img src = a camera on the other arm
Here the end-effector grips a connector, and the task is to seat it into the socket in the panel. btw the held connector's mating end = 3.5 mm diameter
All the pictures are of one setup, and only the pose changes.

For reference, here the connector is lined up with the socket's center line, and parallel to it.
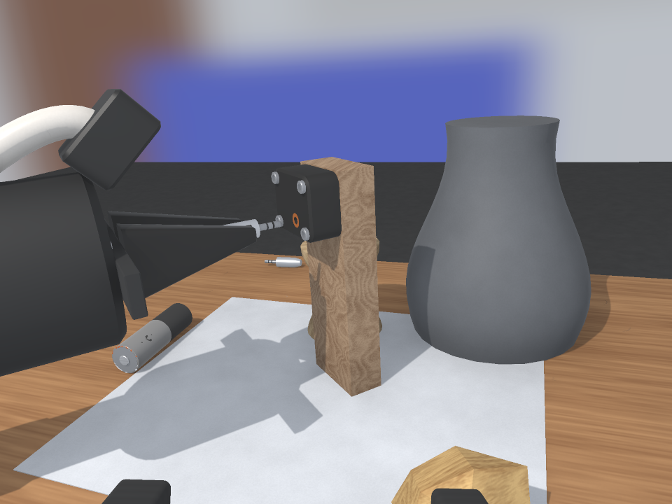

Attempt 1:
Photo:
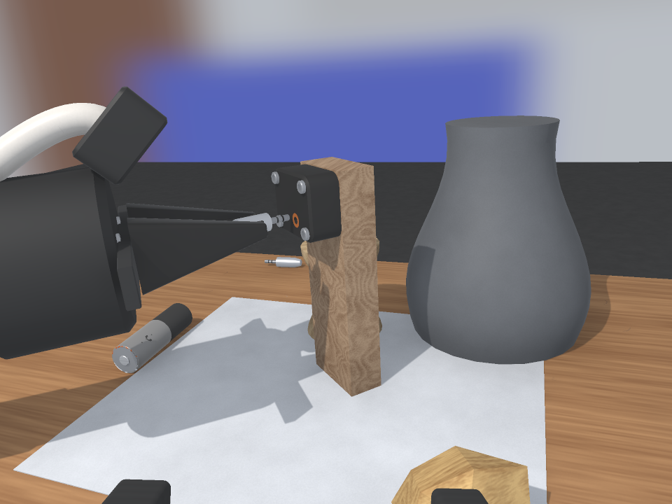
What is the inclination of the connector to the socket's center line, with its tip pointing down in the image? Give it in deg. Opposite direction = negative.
-1
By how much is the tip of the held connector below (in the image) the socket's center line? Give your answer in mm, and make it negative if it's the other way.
-2.5
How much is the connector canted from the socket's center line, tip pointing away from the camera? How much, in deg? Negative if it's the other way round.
10
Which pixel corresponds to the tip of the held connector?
[288, 217]
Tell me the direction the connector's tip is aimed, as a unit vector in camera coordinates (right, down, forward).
[0.77, -0.22, 0.59]

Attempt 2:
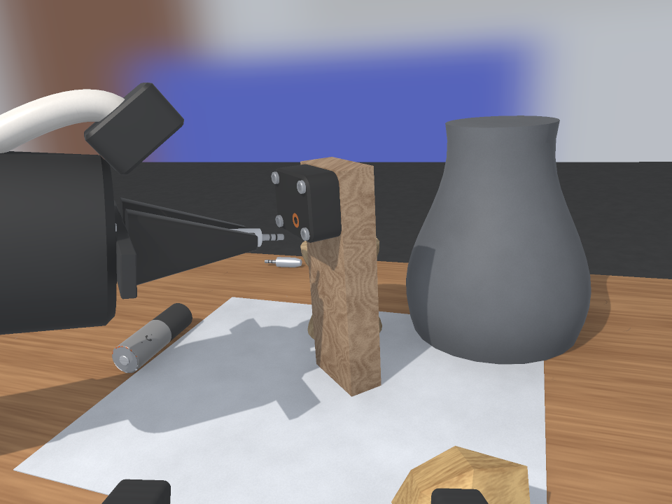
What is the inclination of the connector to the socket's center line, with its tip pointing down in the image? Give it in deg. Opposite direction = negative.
10
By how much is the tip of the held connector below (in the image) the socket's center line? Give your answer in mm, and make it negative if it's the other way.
7.6
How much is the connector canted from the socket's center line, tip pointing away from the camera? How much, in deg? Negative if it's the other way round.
-1
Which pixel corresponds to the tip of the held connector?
[283, 237]
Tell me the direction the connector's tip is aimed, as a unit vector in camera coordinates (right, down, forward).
[0.90, -0.03, 0.44]

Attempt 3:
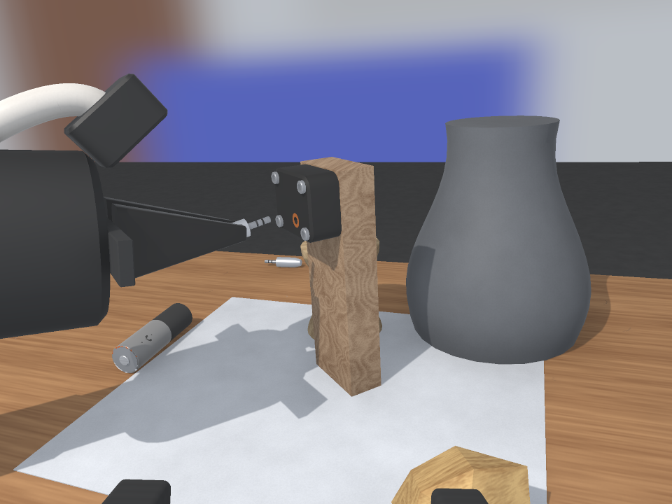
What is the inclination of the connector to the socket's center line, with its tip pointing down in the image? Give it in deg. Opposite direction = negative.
-9
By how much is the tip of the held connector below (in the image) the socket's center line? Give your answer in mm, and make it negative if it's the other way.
-3.6
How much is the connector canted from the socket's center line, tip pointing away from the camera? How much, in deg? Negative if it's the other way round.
-4
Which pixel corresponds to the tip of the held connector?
[270, 218]
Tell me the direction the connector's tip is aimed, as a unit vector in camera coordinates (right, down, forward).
[0.86, -0.36, 0.37]

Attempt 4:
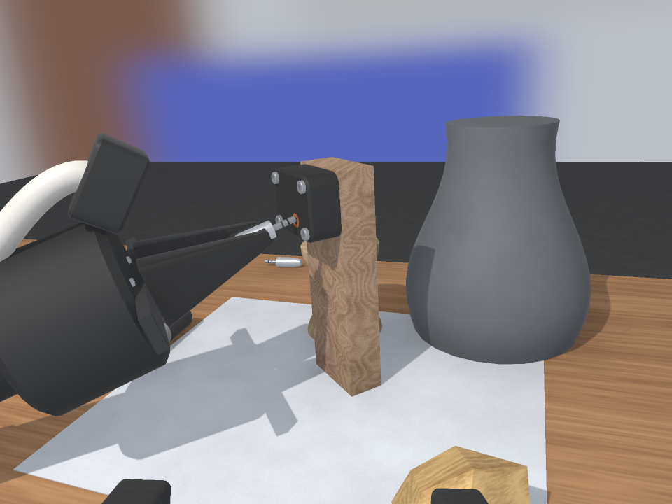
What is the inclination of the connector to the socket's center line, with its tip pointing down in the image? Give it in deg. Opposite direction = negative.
-13
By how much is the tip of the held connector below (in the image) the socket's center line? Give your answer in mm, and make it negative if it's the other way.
-1.2
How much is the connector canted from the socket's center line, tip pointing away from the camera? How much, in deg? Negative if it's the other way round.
-11
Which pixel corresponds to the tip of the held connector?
[295, 218]
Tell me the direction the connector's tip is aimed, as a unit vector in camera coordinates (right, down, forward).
[0.87, -0.42, 0.25]

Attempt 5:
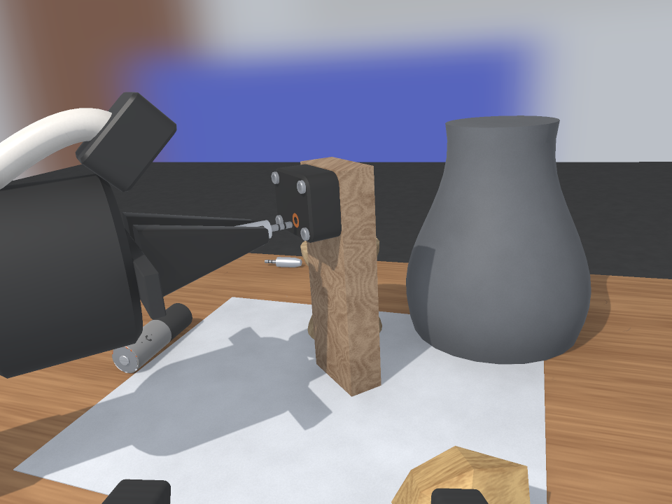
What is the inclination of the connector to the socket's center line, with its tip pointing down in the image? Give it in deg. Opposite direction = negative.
0
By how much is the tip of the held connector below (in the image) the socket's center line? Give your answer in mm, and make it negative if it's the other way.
1.7
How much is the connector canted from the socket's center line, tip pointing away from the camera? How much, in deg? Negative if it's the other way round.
0
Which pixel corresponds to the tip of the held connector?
[291, 224]
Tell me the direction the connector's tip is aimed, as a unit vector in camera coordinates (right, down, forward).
[0.87, -0.21, 0.45]

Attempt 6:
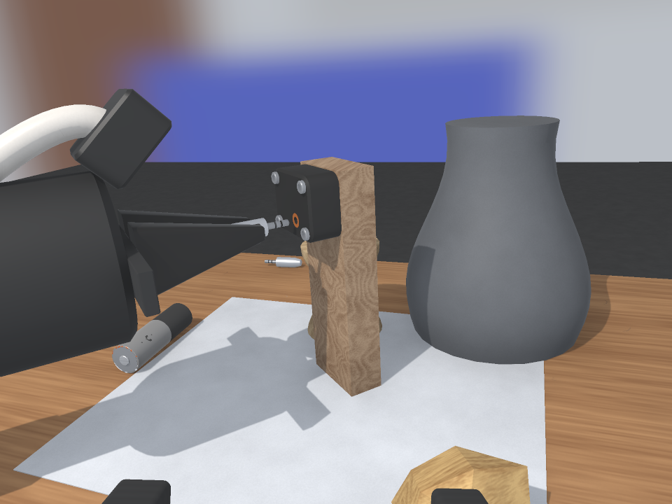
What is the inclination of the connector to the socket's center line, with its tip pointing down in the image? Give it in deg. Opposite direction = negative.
0
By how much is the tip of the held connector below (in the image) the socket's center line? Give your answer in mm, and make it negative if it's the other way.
0.2
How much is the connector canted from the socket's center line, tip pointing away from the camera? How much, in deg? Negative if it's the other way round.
0
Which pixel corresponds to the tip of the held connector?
[288, 222]
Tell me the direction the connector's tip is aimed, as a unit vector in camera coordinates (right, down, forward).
[0.87, -0.21, 0.45]

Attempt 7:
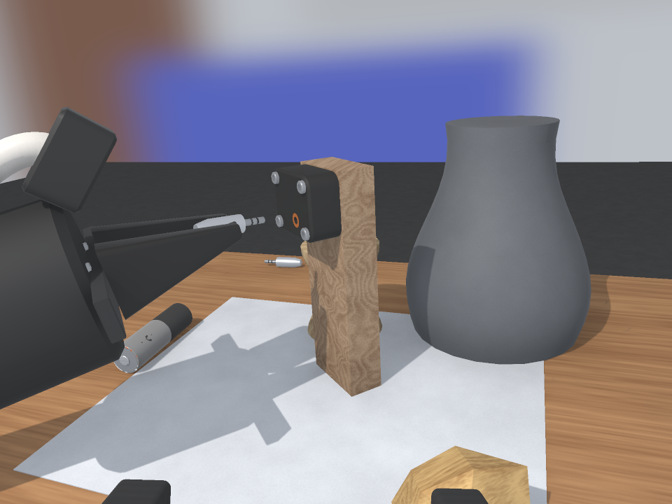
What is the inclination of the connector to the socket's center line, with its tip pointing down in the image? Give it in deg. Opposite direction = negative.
1
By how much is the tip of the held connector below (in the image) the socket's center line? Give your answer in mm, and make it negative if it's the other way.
-3.7
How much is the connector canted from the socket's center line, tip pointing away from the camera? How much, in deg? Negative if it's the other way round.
10
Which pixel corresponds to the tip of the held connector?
[264, 219]
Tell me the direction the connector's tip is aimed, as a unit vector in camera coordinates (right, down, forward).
[0.78, -0.18, 0.60]
